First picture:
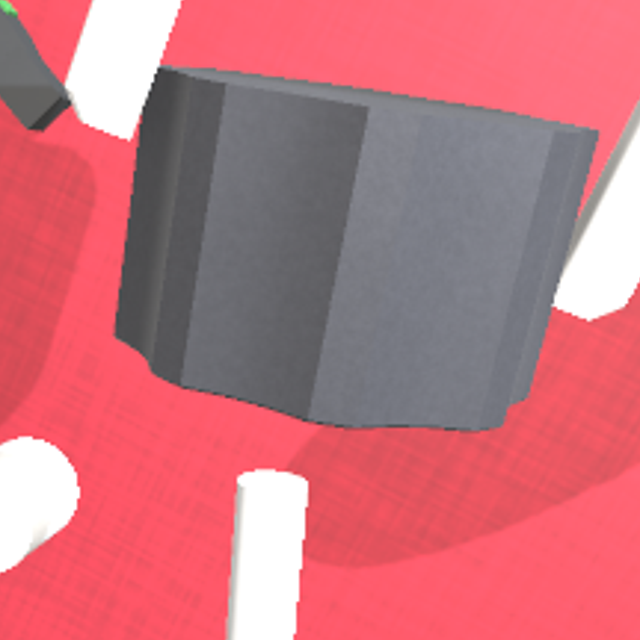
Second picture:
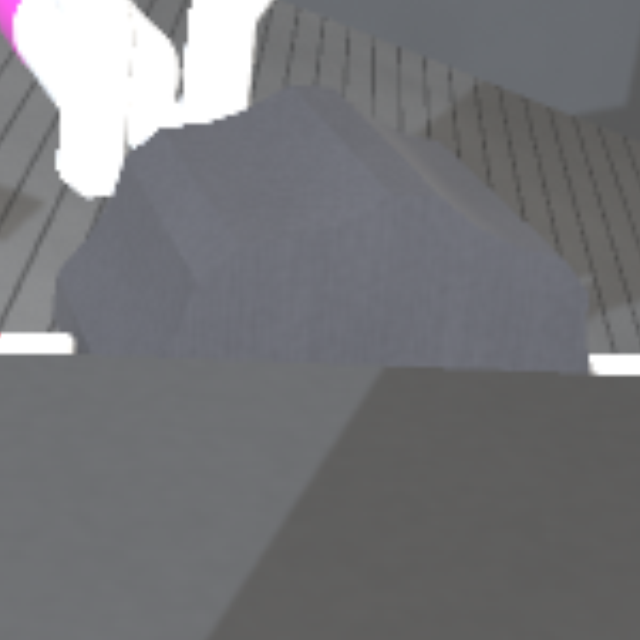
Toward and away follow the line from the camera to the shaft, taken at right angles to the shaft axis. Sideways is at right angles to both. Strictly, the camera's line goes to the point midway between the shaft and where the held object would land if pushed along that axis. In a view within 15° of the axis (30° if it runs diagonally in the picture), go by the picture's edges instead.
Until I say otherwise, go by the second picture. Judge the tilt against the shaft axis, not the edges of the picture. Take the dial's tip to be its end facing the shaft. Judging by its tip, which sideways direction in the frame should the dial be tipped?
Left

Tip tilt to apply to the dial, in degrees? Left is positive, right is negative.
+3°

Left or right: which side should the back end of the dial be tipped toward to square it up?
Right

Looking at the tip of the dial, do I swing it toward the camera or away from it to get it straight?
Toward

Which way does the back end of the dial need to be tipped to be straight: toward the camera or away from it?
The back end needs to be tipped away from the camera.

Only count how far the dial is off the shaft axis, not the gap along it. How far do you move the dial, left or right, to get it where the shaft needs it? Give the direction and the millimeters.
1.4 mm right

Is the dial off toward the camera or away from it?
toward
